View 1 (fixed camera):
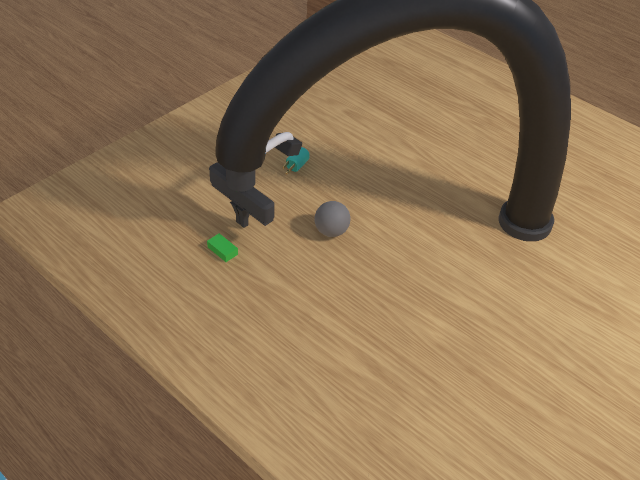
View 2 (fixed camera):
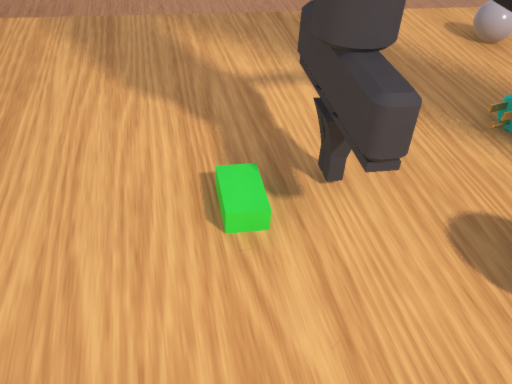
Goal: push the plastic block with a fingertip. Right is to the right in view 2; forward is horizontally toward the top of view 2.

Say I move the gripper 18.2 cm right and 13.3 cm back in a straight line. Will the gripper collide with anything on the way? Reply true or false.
true
